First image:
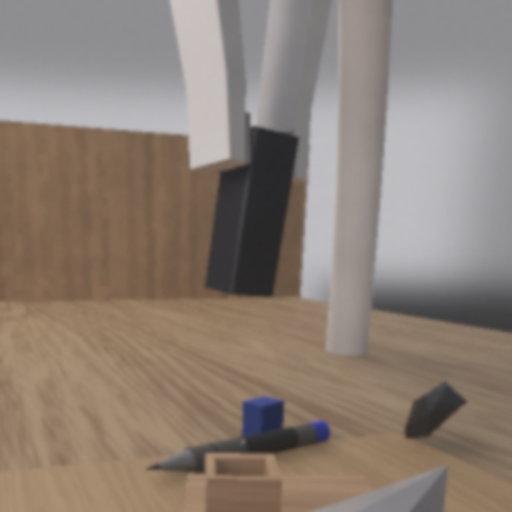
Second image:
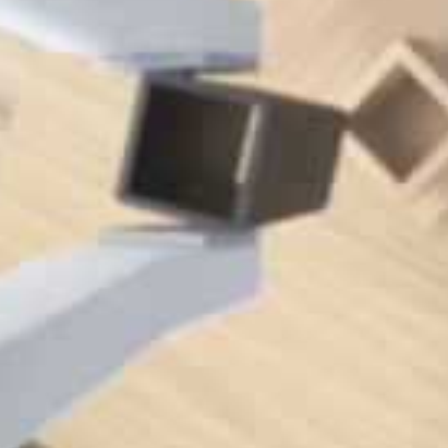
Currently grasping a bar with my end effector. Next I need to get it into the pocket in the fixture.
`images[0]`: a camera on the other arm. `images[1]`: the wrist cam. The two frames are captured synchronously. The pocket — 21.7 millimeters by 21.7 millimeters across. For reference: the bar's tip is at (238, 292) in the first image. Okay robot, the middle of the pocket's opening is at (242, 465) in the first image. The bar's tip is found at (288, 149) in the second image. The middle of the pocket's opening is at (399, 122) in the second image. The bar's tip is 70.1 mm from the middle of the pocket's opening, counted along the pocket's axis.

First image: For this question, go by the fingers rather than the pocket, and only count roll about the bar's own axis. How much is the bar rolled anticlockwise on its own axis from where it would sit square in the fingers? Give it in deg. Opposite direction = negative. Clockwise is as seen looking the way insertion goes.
-14
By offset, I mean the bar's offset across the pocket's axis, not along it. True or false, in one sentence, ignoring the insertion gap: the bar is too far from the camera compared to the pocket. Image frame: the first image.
True, it is too far from the camera.
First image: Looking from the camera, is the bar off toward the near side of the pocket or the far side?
Far side
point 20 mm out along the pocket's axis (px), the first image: (243, 419)
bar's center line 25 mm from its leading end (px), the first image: (248, 225)
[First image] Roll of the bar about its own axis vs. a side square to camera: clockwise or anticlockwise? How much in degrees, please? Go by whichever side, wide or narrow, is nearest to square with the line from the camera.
35° anticlockwise
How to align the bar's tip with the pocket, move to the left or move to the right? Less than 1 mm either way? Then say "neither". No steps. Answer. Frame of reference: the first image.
right
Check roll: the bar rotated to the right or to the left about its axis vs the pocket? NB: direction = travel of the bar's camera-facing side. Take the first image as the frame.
right
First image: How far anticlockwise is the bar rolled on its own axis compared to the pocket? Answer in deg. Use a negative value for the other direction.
31
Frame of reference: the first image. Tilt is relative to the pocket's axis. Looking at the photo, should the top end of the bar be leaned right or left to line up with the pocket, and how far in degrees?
Left, 7°
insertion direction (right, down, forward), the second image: [0.38, -0.09, 0.92]
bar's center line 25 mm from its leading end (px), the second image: (251, 149)
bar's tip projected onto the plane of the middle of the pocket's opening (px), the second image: (382, 125)
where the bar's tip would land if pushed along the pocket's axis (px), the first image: (232, 463)
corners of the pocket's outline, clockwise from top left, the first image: (215, 456), (265, 457), (270, 475), (216, 475)
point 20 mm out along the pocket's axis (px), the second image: (379, 128)
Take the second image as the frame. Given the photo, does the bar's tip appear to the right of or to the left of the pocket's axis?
left
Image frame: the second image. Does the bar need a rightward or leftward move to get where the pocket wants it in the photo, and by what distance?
Rightward, 5 mm
